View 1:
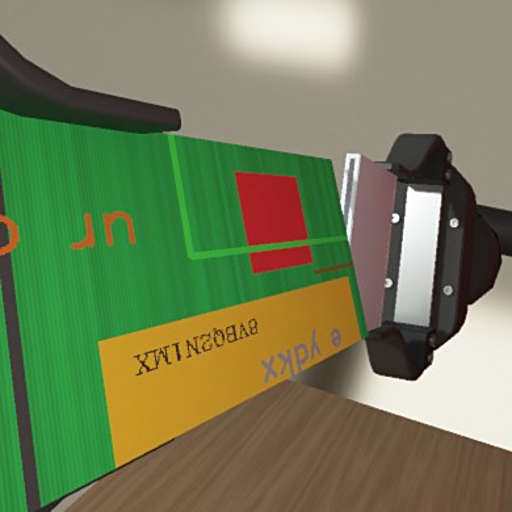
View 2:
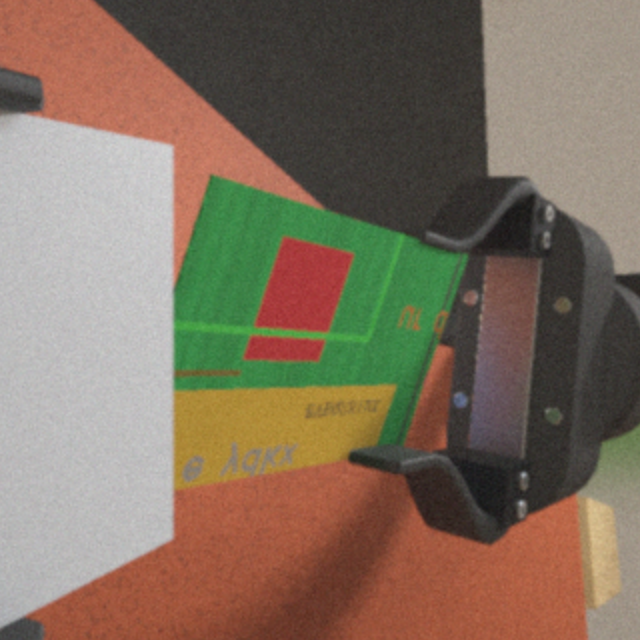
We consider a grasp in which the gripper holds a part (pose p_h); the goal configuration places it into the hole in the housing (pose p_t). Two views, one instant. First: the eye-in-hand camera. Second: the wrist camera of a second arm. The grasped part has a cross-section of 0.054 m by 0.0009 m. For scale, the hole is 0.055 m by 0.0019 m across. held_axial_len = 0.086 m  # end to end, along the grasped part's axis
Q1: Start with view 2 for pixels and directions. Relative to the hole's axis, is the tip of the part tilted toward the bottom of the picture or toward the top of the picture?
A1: Up
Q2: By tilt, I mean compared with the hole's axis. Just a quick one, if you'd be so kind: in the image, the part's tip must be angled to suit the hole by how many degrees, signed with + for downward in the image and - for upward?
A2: +9°
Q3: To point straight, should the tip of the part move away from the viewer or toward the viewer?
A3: toward
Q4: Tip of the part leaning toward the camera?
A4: No
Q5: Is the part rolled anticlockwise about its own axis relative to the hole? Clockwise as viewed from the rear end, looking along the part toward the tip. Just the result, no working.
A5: Yes
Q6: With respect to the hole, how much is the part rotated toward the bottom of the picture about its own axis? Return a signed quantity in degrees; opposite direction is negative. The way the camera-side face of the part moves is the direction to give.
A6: 18
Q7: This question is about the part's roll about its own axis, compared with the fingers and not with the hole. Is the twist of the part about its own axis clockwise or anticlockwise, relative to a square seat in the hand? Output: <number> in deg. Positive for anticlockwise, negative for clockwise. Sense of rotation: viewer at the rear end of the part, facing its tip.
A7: 15
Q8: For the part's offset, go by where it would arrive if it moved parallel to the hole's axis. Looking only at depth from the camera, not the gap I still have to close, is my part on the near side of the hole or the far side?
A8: It's on the far side.
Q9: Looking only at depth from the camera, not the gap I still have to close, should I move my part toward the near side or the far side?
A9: Toward the near side.
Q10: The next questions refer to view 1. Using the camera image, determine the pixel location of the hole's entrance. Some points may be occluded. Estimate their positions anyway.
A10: (342, 244)
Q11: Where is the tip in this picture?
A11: (348, 245)
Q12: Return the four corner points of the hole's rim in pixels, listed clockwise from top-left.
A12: (349, 159), (355, 159), (334, 334), (328, 334)
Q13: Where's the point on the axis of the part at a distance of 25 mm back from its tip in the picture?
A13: (293, 254)
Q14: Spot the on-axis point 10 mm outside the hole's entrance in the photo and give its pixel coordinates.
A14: (327, 243)
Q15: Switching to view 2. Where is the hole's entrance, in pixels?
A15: (161, 341)
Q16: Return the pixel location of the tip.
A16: (158, 338)
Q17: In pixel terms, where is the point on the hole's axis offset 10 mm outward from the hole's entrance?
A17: (207, 334)
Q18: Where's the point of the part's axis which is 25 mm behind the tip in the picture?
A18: (270, 344)
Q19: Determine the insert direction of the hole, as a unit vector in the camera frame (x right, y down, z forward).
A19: [-0.40, 0.00, -0.92]
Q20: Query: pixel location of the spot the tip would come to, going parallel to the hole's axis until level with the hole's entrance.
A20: (143, 340)
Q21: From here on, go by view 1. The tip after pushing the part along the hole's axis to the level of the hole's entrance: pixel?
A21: (352, 246)
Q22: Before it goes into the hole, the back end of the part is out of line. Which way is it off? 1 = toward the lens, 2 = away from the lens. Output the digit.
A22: 2
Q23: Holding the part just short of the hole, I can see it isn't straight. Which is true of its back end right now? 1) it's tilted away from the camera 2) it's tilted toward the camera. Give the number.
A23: 1
